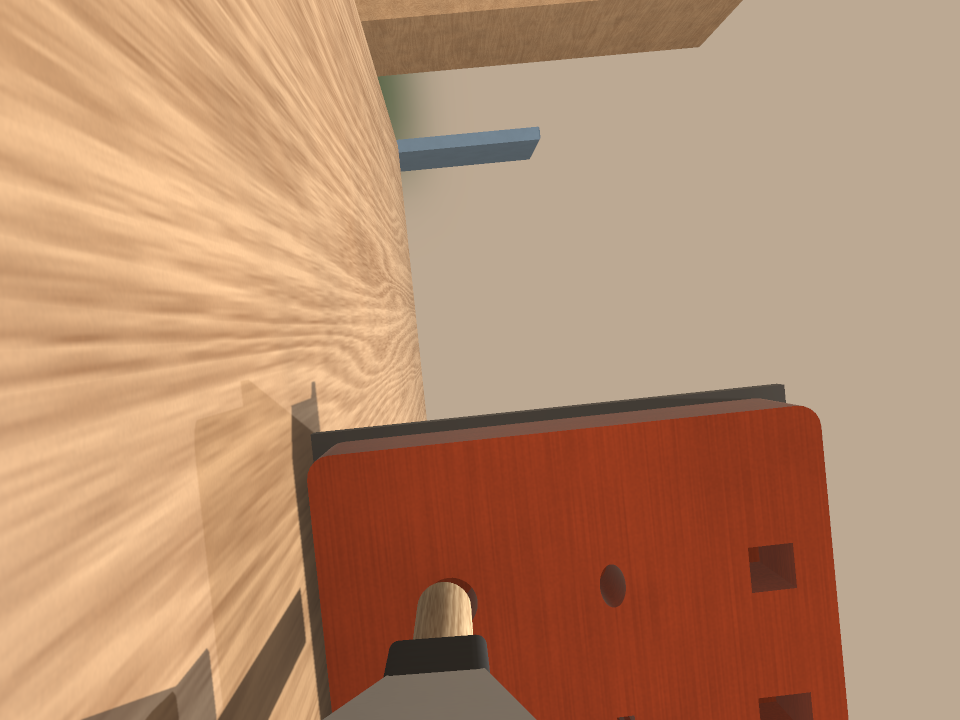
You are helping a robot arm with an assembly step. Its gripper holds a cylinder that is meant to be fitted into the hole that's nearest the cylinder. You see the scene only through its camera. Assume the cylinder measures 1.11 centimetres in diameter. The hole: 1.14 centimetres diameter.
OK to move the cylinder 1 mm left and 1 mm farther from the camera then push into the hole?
No. That move goes the wrong way. Move the cylinder 1 mm right and 1 mm farther from the camera. Then push it straight in.
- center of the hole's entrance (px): (451, 604)
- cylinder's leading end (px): (444, 608)
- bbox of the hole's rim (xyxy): [424, 577, 477, 630]
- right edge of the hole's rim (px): (477, 604)
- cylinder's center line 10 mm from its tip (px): (443, 625)
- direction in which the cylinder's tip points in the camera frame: [-0.03, -0.02, 1.00]
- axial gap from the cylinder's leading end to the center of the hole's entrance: 6 mm
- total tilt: 0°
